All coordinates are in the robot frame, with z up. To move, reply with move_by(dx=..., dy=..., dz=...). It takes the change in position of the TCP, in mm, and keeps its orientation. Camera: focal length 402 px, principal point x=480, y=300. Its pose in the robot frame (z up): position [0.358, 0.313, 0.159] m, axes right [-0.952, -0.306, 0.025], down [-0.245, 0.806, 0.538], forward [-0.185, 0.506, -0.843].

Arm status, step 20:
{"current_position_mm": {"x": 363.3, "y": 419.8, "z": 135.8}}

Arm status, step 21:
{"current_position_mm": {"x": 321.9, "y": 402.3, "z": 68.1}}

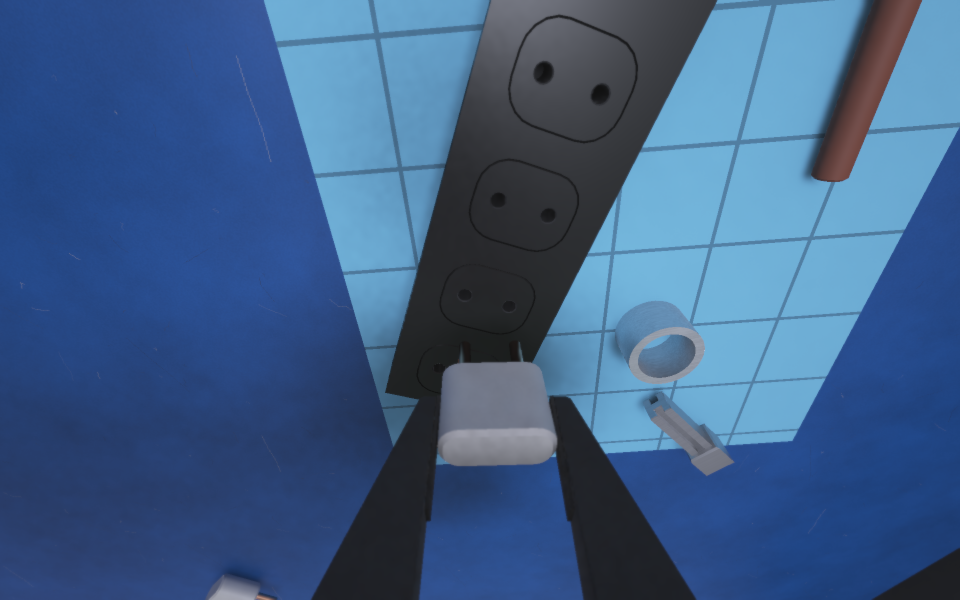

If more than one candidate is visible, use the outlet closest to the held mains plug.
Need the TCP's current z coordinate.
68.1 mm
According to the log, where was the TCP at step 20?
{"x": 363.3, "y": 419.8, "z": 135.8}
